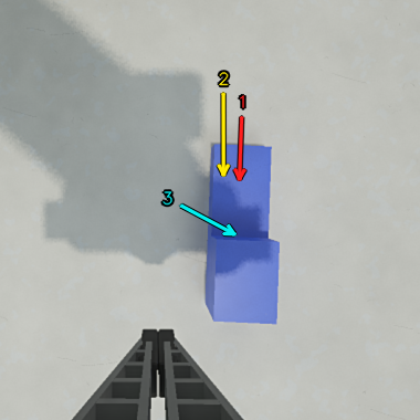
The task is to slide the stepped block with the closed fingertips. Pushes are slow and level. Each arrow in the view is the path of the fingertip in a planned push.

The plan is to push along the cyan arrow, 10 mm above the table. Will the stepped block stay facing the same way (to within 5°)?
No.
